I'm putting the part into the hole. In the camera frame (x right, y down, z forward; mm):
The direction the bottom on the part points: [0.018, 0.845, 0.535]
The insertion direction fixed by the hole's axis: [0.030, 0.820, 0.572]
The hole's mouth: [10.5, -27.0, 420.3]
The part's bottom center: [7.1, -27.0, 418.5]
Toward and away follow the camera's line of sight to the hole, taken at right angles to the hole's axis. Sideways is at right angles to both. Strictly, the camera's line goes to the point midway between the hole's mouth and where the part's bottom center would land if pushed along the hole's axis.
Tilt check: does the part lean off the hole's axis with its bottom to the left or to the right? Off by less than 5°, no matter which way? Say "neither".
neither

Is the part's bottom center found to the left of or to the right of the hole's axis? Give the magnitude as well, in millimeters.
Left, 3 mm

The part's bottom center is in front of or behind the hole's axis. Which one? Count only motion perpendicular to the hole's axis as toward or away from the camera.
In front
